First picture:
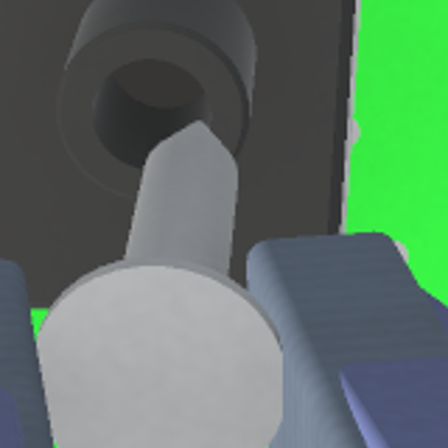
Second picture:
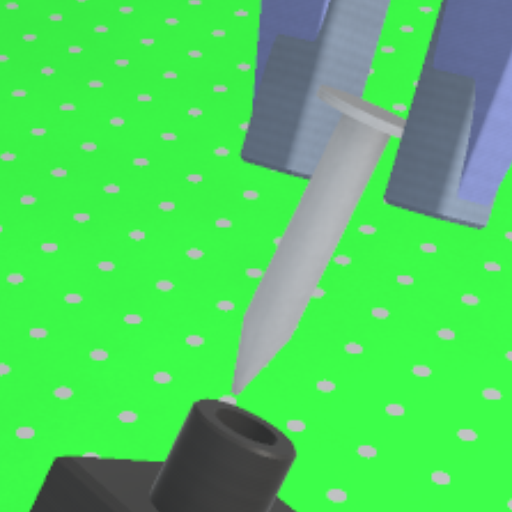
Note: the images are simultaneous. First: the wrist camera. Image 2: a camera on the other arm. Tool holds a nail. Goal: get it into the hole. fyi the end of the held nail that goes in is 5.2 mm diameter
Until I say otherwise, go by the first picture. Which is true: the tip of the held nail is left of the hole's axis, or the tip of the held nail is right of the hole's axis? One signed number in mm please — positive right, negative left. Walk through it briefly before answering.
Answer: Tip at [198, 127], hole at [151, 115]
Gap along the axis ≈ 2.2 mm
Pushed straight in, it lands at [200, 114]
Its miss has a component of 48.7 px right
Scale that way ≈ 16.73 px/mm
Offset = 48.7 / 16.73 = 2.9 mm
Answer: +2.9
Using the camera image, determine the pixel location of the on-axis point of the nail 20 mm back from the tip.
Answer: [175, 267]
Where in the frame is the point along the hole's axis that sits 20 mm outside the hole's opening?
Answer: [120, 250]
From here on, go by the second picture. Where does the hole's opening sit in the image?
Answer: [246, 426]
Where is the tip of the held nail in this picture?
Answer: [234, 393]
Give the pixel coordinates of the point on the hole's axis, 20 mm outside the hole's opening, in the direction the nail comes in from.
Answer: [331, 253]
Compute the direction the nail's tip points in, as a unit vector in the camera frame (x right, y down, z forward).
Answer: [-0.39, 0.89, 0.23]
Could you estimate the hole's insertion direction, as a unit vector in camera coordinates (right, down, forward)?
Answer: [-0.39, 0.89, 0.23]
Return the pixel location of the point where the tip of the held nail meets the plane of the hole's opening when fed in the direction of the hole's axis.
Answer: [225, 411]
